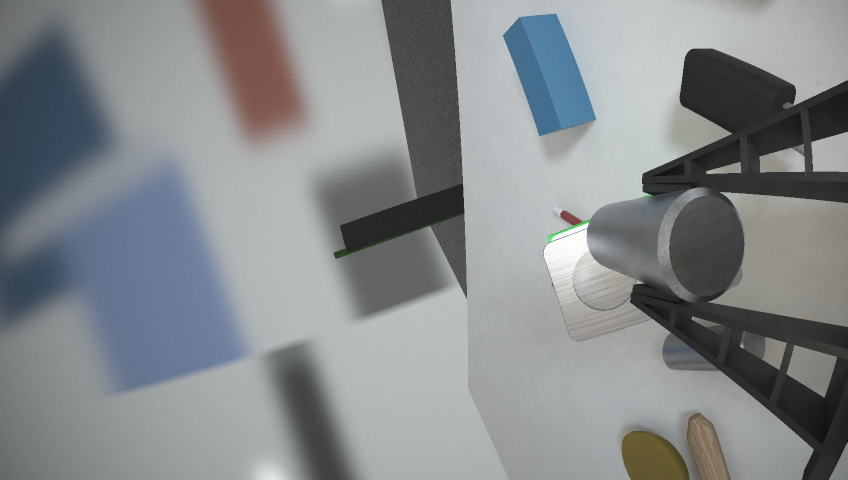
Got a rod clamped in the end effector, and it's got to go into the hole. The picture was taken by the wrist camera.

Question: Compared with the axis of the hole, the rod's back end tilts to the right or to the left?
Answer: right

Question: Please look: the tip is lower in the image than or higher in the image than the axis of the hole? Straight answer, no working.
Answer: higher

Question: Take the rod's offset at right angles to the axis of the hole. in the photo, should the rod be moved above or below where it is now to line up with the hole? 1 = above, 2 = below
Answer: 2

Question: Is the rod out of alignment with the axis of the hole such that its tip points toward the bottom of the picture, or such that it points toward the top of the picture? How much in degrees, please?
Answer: 3° down

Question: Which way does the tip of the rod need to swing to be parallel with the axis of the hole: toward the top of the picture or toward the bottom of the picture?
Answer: up

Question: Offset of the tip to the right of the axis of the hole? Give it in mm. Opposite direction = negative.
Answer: 3.1

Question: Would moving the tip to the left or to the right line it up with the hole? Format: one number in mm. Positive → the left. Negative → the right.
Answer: 3.1

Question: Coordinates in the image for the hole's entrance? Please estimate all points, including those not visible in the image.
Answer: (604, 278)

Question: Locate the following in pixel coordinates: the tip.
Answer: (615, 236)

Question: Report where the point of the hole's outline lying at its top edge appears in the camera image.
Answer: (607, 245)

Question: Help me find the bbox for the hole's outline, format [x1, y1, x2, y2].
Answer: [572, 245, 636, 310]

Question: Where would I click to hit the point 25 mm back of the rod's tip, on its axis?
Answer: (638, 238)

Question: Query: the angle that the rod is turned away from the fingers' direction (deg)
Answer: 39

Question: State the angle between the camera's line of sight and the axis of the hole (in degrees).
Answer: 12

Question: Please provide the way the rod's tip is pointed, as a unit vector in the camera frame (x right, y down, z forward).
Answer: [0.20, -0.04, 0.98]

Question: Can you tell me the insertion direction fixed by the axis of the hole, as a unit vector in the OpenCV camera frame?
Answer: [0.43, -0.09, 0.90]

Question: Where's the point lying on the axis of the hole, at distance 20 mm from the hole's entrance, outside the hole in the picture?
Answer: (607, 289)

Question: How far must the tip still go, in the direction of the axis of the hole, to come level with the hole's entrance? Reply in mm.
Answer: Can't tell exactly when looking along the axis: about 0 to 13 mm. A look from the side would settle it.

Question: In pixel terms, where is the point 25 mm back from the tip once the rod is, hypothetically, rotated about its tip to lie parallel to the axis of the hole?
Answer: (621, 242)

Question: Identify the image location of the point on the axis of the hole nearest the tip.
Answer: (605, 280)

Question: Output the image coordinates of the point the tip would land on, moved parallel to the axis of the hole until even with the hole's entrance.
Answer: (614, 235)
